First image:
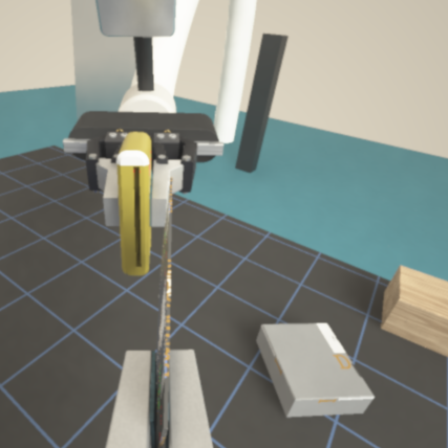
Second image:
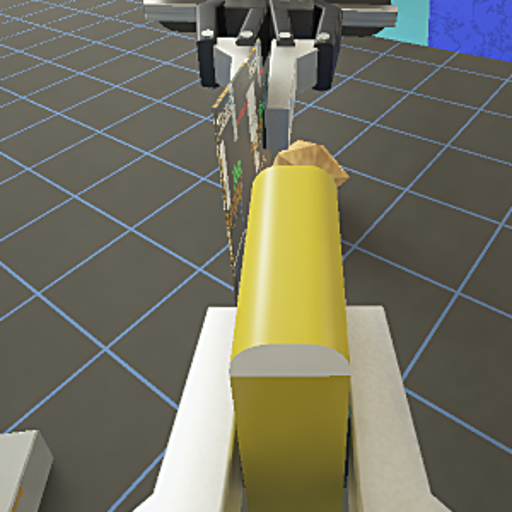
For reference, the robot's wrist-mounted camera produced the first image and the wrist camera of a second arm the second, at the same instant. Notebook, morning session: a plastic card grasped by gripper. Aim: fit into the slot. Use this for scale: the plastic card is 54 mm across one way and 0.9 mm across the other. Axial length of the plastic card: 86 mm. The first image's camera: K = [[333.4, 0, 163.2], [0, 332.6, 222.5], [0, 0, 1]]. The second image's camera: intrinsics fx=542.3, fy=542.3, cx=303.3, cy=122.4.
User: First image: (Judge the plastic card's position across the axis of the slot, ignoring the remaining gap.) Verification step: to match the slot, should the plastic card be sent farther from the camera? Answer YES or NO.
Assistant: YES
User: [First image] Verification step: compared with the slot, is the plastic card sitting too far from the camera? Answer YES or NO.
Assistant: NO
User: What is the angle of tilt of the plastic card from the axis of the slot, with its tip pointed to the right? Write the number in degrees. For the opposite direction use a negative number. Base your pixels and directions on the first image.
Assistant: 0.6
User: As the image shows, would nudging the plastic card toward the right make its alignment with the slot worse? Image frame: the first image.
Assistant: Yes
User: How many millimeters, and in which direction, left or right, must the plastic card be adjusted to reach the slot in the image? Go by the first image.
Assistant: 13.3 mm, left
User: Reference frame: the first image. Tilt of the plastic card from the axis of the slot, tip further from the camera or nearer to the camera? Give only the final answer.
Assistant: nearer
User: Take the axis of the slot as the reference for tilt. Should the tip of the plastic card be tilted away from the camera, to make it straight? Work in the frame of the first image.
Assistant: Yes
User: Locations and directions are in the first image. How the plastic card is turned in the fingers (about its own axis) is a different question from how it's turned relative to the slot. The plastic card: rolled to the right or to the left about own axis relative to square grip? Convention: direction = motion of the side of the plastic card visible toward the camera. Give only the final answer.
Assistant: right
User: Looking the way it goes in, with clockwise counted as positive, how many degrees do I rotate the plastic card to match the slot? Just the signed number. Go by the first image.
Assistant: -3.4
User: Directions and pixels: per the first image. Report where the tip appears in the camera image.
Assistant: [165, 226]
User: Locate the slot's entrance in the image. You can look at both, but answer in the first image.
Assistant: [137, 221]
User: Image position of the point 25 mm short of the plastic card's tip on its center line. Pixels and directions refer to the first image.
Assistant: [164, 271]
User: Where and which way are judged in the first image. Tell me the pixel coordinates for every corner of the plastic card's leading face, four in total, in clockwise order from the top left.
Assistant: [169, 179], [172, 179], [162, 263], [160, 263]
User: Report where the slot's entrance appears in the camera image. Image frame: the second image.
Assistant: [288, 296]
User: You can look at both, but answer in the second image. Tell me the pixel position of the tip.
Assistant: [228, 224]
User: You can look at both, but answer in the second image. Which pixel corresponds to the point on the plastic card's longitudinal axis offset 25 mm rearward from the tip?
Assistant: [243, 179]
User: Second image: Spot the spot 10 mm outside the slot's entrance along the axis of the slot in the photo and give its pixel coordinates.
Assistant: [289, 259]
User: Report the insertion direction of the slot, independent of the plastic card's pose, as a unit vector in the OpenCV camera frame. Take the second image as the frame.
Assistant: [0.00, 0.54, -0.84]
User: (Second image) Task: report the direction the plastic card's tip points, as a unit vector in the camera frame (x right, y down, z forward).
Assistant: [-0.03, 0.30, -0.95]
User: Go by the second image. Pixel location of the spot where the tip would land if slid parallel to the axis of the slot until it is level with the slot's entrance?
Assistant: [218, 277]
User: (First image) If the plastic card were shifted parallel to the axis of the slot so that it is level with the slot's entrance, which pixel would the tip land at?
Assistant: [165, 211]
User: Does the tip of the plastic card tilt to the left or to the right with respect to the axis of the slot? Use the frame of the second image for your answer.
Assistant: left
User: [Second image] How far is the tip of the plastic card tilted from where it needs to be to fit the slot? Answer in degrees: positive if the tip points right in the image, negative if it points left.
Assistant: -3.3°
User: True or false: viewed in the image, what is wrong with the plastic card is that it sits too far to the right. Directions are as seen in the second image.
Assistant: False
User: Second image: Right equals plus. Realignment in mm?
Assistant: 14.2 mm
